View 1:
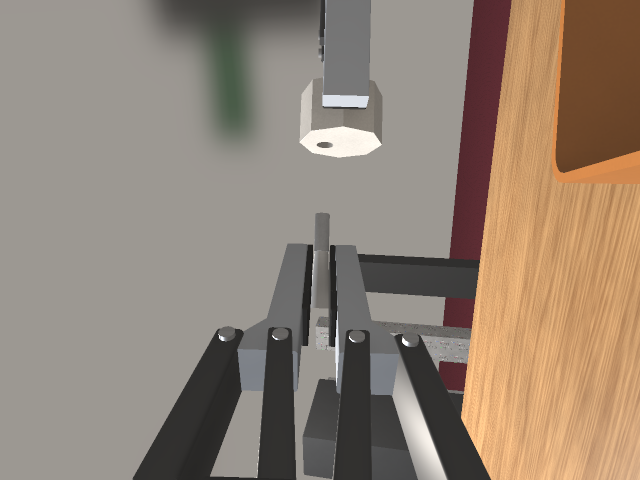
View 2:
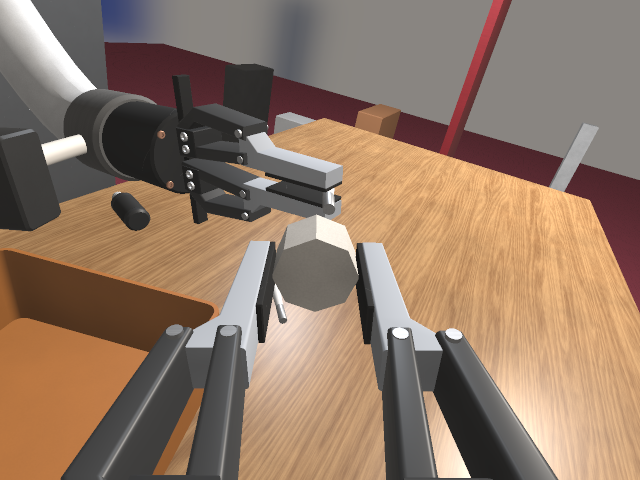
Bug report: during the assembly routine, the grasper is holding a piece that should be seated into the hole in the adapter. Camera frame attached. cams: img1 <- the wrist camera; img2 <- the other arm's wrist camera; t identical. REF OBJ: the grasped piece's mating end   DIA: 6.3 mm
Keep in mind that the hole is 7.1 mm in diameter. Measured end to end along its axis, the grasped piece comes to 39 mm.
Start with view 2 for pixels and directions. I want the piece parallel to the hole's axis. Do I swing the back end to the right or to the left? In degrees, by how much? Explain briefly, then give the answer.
Leading end at (329, 209)
20 mm back along its center line: (328, 194)
If it were straight, that would be at (328, 194)
The difference has a component of 0.0 px to the left
At about 1.85 px/mm, that's 0.0 / 1.85 = 0.0 mm
Its back end leans asin(0.0 / 20) = 0° that way
So: 0°
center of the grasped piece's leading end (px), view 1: (322, 214)
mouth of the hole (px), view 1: (325, 145)
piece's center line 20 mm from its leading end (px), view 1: (321, 261)
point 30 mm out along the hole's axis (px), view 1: (322, 214)
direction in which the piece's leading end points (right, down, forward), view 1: [0.03, -0.99, 0.13]
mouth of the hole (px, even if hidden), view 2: (321, 237)
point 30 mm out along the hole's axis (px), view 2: (321, 208)
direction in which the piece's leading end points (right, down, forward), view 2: [0.00, 0.48, -0.88]
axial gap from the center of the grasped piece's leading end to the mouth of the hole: 28.9 mm
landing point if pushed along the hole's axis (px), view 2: (330, 236)
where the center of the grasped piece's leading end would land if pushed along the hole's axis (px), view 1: (324, 148)
